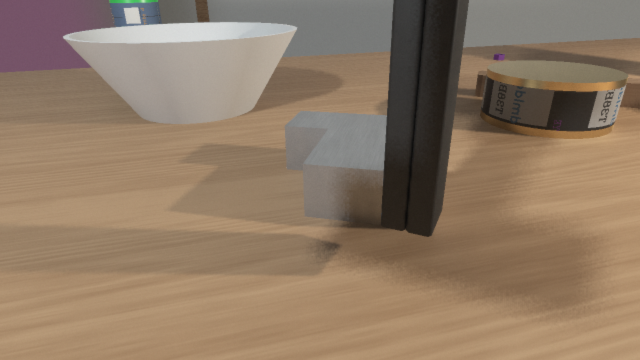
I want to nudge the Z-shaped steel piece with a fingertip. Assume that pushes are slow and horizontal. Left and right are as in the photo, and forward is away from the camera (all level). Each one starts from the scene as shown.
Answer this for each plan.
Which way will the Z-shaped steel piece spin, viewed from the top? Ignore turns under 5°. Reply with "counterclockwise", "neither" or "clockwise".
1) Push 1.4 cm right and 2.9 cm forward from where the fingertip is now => counterclockwise
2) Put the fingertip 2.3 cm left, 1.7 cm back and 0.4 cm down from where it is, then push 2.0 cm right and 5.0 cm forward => counterclockwise
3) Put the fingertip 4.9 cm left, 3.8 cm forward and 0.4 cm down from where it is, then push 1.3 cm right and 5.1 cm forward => clockwise
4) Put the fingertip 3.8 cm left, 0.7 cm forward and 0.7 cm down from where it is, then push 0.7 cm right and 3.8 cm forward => clockwise
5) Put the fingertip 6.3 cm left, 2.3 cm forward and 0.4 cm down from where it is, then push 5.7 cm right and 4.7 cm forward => counterclockwise
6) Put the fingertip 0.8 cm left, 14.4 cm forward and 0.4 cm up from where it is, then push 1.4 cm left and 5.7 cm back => counterclockwise
